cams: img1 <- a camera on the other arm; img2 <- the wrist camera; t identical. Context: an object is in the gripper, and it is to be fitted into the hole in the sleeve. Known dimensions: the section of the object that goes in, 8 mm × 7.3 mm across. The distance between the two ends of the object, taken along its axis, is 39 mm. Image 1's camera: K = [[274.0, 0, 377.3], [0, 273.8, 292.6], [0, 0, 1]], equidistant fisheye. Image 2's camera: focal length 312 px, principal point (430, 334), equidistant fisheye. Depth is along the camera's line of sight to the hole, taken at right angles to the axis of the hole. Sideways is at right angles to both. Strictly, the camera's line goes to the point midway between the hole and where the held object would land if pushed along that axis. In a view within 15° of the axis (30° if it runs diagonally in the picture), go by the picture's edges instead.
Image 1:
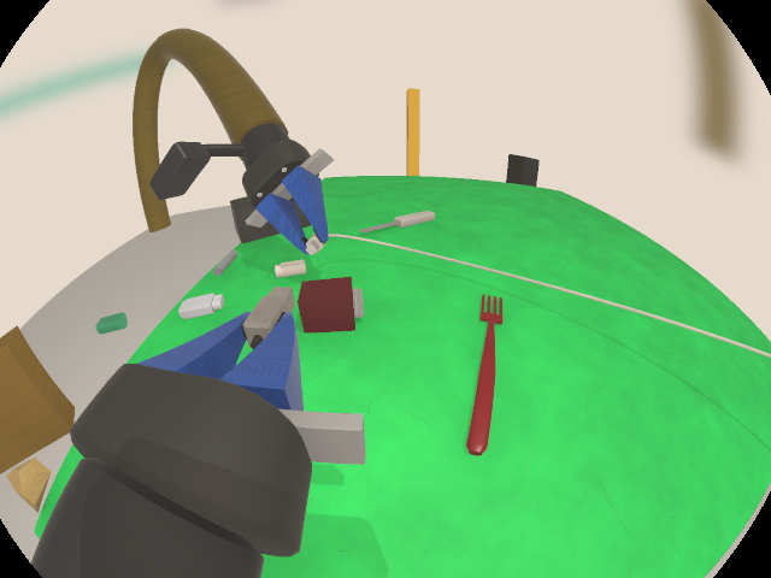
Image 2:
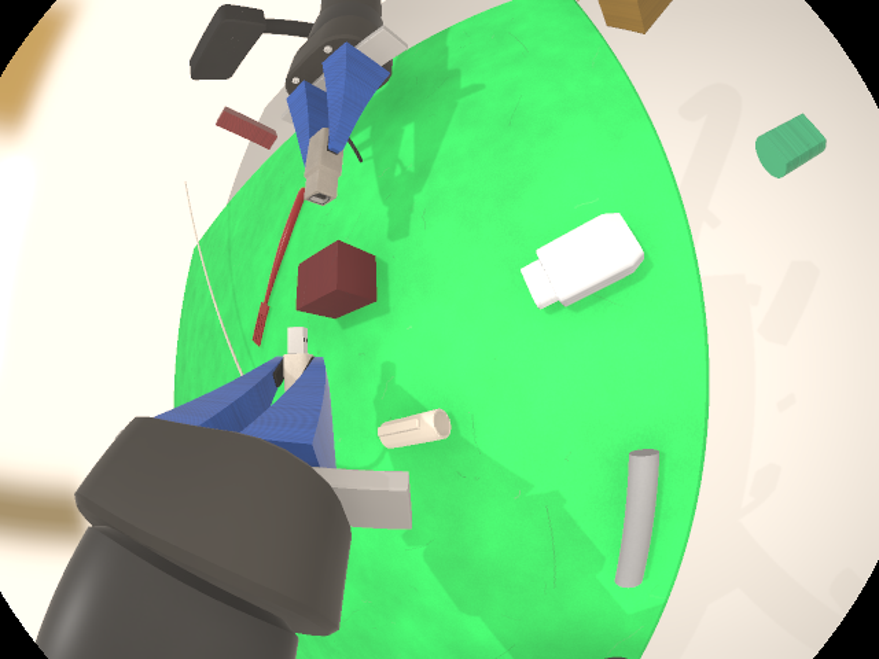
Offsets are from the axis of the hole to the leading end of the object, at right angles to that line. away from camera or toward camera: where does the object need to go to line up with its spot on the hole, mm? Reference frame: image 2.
away from camera, 1.8 mm

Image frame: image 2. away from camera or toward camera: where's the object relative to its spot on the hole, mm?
toward camera, 1.8 mm

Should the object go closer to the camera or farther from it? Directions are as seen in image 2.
Farther

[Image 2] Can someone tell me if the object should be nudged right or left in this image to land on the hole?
It should be nudged right.
